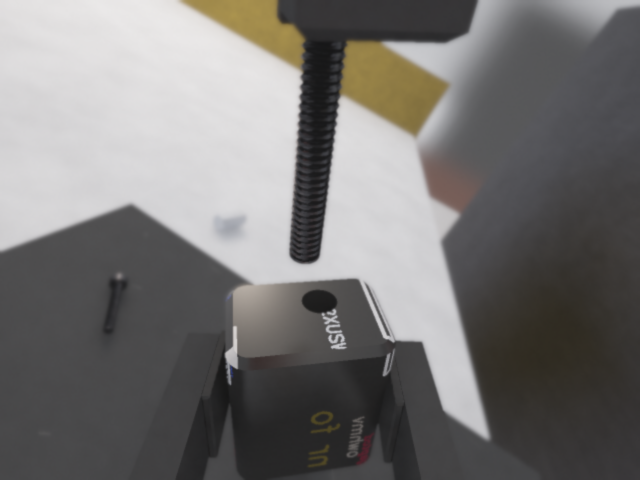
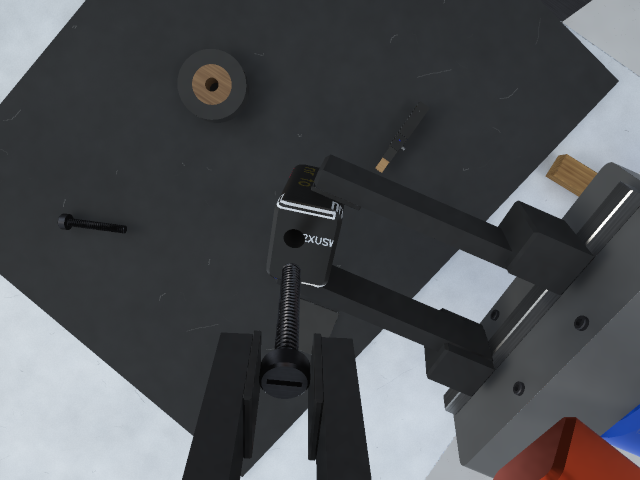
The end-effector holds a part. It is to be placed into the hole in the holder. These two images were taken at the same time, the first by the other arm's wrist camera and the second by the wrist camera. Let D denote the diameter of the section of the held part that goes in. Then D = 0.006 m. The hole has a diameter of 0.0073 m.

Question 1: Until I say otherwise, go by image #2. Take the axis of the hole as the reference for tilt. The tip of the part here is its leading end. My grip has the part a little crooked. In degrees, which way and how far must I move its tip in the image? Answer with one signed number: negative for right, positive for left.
-7.3°
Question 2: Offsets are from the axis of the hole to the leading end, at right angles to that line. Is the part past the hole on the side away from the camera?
Yes
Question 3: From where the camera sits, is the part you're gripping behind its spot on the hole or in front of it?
Behind
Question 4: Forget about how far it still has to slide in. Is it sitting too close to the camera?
No
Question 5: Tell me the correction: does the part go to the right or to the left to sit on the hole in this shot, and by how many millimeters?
To the left, 2.2 millimeters
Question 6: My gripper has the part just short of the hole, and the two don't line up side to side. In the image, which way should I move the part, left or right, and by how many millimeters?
Left, 2.2 mm
